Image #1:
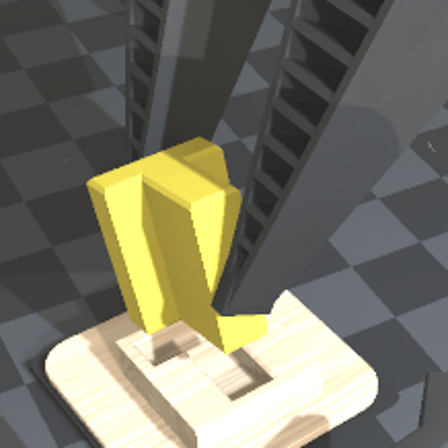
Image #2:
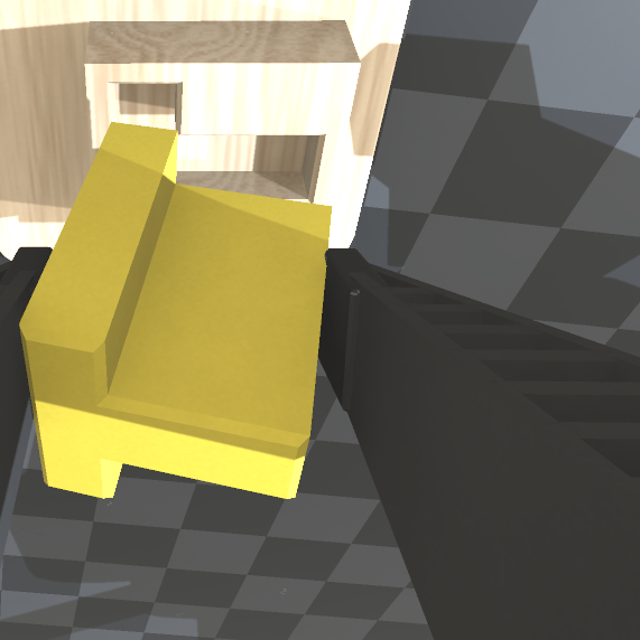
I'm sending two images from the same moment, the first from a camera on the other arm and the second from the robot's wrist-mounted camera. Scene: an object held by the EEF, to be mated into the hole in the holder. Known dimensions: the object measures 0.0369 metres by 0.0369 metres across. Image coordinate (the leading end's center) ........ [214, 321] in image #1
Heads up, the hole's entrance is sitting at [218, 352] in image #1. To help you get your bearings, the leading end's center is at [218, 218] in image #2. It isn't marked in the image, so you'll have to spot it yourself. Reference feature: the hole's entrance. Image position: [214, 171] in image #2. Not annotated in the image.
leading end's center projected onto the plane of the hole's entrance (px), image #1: [218, 352]
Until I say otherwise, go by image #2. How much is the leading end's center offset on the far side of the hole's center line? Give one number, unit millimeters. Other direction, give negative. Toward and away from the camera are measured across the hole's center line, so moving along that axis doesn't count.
0.1
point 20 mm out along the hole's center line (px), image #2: [220, 244]
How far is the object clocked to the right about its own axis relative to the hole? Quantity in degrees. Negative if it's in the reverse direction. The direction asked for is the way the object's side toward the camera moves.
0
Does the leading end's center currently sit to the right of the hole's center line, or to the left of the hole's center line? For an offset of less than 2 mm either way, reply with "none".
none
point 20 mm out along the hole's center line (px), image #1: [213, 305]
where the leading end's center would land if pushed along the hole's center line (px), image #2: [213, 171]
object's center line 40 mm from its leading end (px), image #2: [171, 404]
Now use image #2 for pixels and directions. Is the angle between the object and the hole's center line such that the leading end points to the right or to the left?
right
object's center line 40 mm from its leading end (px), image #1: [183, 198]
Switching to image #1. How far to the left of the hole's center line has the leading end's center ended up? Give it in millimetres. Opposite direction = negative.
0.1
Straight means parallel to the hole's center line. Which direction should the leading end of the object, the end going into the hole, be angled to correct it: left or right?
left
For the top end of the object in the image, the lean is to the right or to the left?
left
